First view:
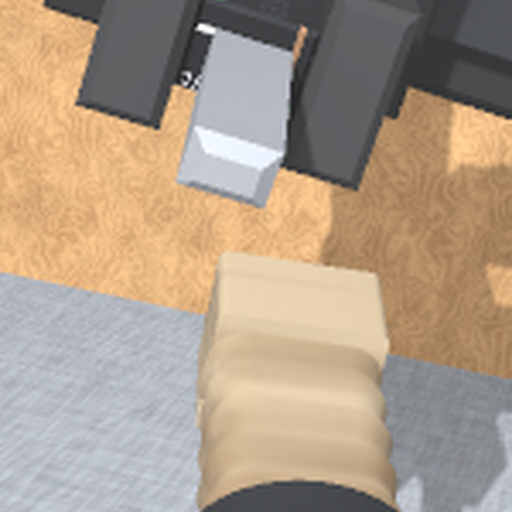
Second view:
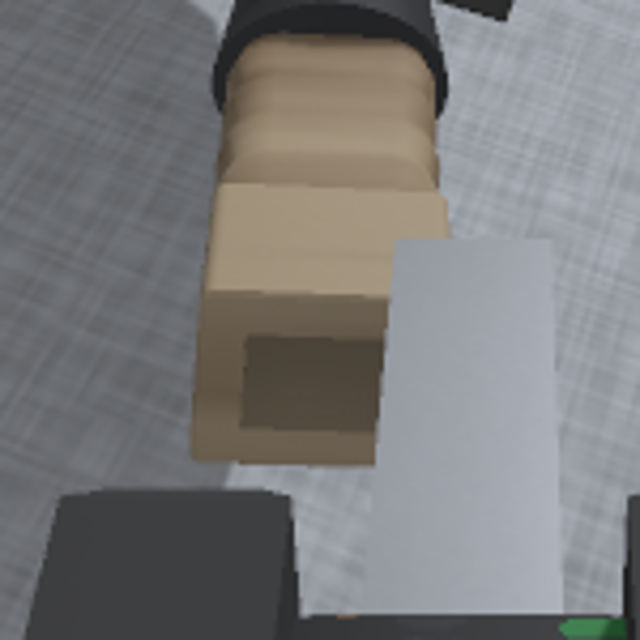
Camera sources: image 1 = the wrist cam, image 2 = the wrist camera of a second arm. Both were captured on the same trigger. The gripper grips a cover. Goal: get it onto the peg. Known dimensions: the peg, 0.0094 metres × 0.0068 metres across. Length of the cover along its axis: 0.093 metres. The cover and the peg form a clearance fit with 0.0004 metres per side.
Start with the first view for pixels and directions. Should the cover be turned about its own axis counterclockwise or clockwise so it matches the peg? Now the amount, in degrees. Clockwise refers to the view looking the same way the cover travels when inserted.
6° clockwise
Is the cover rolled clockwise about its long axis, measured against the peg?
No
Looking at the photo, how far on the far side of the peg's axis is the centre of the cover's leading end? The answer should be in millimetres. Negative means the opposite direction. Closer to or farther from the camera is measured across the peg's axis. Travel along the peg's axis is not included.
+13.8
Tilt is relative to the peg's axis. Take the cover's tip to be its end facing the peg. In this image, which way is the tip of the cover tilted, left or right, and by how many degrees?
Left, 4 degrees
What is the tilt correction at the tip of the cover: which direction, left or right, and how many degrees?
Right, 4°
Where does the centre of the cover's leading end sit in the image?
(287, 316)
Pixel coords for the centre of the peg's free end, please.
(228, 175)
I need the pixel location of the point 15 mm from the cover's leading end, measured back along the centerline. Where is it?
(293, 406)
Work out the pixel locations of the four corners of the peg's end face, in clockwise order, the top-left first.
(204, 152), (262, 170), (252, 198), (194, 181)
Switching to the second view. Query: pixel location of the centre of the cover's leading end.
(320, 385)
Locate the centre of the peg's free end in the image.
(474, 265)
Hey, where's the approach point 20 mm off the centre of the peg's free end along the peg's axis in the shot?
(479, 80)
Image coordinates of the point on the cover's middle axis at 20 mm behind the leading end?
(327, 195)
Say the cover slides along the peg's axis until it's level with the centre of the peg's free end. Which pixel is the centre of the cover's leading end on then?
(316, 420)
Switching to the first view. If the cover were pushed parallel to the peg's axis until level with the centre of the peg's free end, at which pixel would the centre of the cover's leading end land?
(288, 300)
